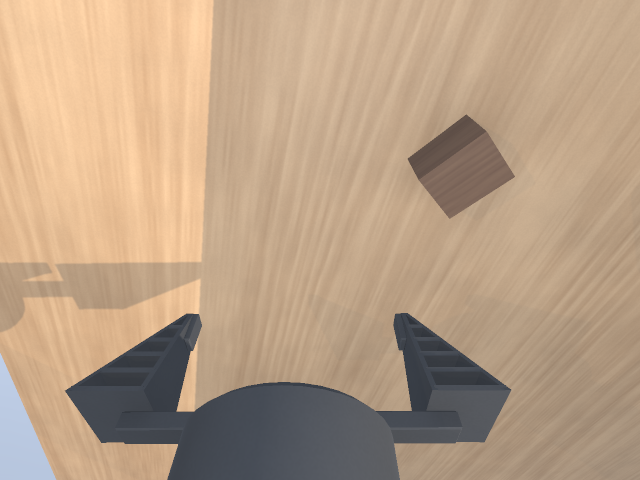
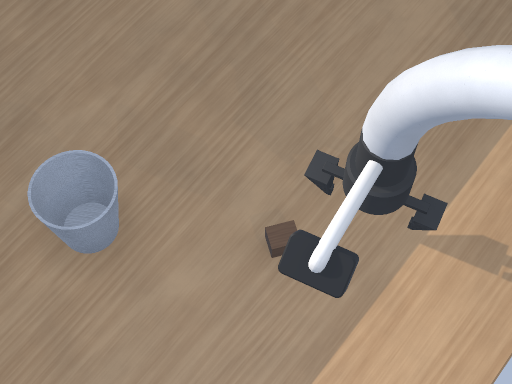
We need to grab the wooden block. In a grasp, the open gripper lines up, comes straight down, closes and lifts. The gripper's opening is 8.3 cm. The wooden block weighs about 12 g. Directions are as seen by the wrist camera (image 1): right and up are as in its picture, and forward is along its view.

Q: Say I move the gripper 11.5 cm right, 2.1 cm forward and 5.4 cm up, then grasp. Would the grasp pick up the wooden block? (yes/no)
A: no
